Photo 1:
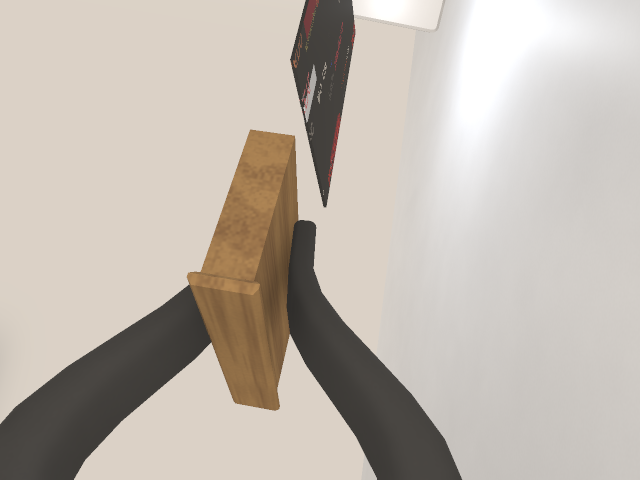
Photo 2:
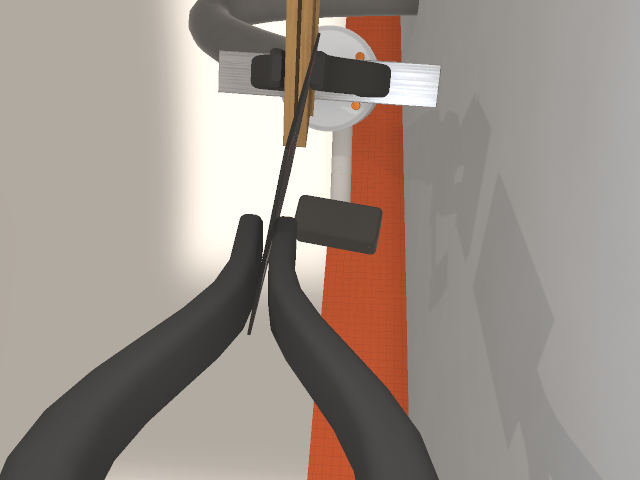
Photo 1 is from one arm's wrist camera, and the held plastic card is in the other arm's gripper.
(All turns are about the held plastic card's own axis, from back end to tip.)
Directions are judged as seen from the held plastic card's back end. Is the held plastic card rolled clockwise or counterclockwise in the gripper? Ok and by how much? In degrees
9° clockwise

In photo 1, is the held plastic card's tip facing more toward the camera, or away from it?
Toward
